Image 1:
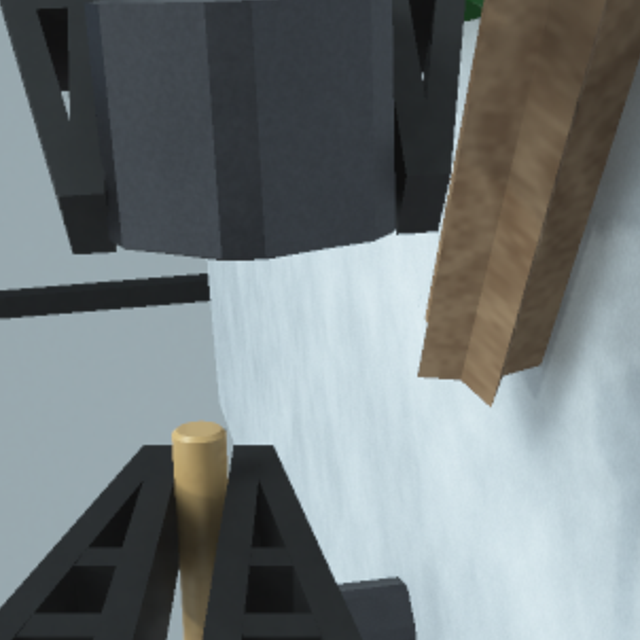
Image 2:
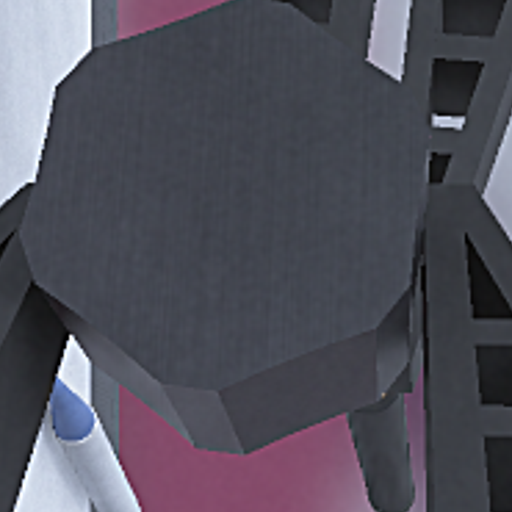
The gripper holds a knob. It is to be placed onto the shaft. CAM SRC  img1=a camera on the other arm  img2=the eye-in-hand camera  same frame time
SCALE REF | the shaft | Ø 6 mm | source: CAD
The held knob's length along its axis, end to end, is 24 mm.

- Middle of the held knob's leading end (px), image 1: (256, 225)
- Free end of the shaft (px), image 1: (198, 428)
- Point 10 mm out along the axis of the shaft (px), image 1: (194, 341)
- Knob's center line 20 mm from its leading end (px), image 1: (244, 34)
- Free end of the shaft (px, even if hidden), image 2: (347, 263)
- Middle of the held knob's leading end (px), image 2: (253, 277)
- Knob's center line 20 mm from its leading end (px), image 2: (232, 200)
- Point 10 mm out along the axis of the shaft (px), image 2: (341, 234)
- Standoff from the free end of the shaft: 21 mm
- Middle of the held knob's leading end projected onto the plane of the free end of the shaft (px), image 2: (275, 333)
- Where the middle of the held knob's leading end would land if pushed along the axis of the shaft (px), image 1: (261, 403)
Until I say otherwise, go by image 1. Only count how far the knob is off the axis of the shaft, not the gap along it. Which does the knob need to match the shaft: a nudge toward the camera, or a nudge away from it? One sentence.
It needs a nudge toward the camera.
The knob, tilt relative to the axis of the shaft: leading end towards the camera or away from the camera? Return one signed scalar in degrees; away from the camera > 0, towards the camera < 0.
+1
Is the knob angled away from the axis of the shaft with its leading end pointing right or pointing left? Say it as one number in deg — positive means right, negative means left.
+2
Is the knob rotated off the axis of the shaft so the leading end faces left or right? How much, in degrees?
Right, 2°
